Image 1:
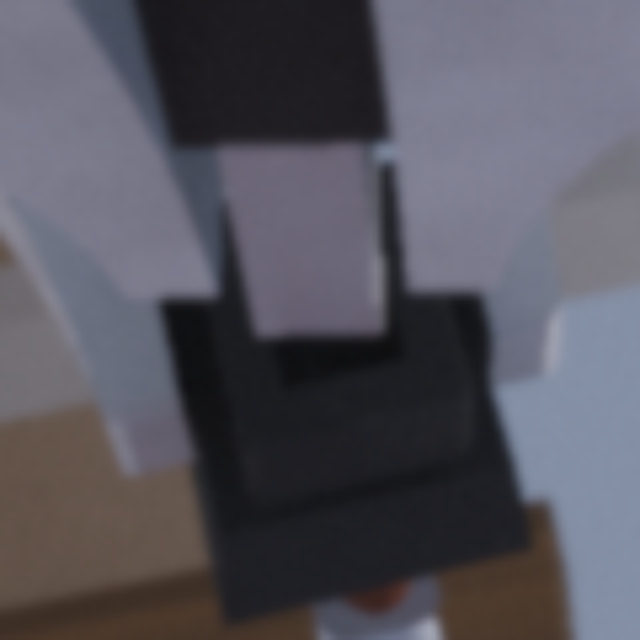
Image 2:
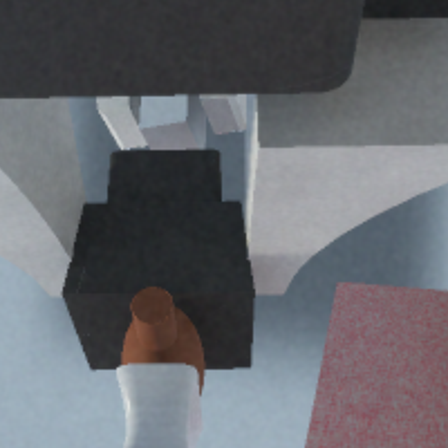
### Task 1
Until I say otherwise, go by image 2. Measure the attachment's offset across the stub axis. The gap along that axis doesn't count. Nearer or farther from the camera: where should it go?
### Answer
farther
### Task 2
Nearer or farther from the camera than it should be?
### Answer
nearer
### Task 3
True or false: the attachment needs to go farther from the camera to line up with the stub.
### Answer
True
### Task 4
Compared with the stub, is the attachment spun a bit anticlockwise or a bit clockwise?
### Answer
clockwise
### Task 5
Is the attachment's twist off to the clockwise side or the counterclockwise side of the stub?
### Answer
clockwise
